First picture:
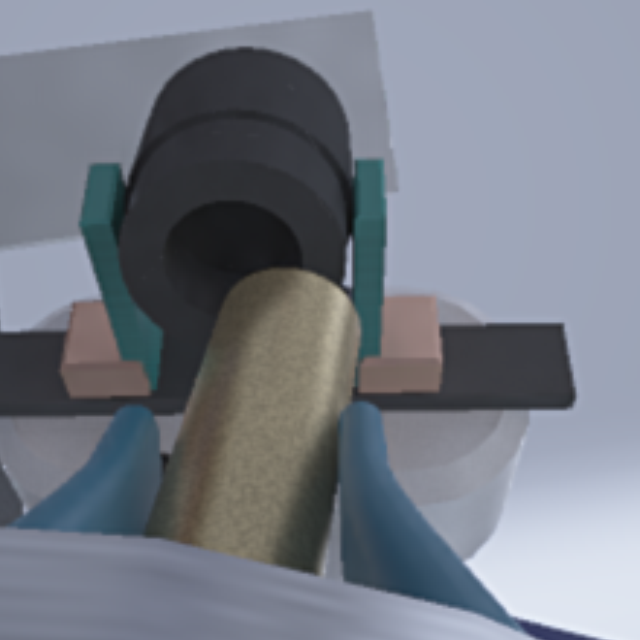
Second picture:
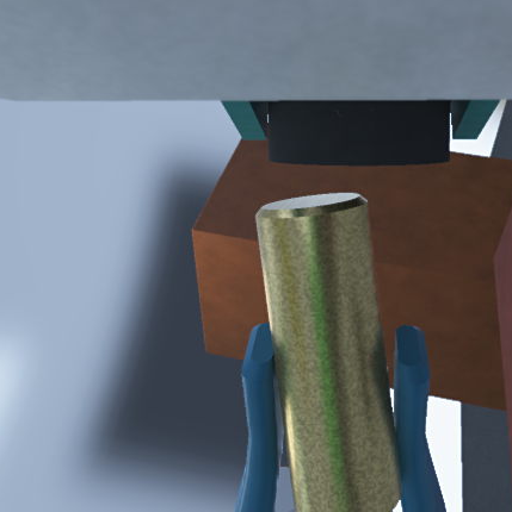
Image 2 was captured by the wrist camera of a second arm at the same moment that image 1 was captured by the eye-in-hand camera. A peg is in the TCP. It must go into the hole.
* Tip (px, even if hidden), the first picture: (291, 322)
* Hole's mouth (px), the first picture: (232, 261)
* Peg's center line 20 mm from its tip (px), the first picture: (268, 413)
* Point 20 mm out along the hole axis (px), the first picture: (221, 342)
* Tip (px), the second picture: (310, 200)
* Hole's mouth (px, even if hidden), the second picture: (358, 159)
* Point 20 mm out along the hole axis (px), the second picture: (358, 262)
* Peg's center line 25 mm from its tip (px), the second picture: (327, 333)
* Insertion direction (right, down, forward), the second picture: [0.00, -1.00, -0.07]
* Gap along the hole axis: 7 mm
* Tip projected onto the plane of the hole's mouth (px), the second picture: (310, 161)
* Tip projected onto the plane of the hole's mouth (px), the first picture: (292, 294)
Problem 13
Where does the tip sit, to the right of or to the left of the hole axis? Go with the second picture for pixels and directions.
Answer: Left
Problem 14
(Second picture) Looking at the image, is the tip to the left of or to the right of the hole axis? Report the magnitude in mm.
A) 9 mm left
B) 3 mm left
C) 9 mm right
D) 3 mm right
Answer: A
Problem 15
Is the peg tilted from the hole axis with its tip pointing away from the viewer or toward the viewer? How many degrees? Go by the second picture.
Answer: 1° away
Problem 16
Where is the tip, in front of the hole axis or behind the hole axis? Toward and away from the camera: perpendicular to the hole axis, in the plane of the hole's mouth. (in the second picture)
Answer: In front
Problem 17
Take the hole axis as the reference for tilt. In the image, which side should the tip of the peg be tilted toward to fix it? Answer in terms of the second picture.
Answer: Right
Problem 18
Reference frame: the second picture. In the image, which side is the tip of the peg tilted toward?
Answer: Left
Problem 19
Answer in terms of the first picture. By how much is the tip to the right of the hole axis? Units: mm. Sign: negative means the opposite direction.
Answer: 9
